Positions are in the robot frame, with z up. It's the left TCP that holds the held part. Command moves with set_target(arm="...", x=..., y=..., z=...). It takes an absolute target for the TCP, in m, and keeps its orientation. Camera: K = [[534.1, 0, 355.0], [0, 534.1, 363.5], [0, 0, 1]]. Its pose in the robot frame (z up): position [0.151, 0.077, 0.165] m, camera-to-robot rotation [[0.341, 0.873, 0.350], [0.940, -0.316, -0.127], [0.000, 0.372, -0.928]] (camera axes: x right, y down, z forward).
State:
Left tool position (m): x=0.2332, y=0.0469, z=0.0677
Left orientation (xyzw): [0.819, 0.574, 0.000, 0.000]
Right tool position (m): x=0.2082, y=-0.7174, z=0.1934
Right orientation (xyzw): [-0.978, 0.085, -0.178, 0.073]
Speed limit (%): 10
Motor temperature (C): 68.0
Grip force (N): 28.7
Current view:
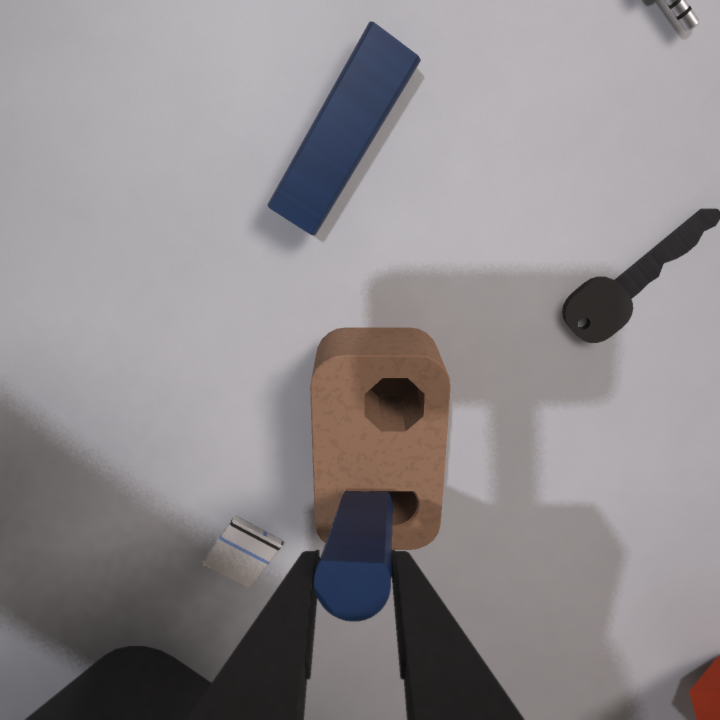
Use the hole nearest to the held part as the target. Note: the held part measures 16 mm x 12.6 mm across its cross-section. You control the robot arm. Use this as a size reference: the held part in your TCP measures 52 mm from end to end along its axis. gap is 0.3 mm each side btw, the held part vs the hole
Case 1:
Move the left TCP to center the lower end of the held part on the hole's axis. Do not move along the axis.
set_target(arm="left", x=0.2391, y=0.0532, z=0.0677)
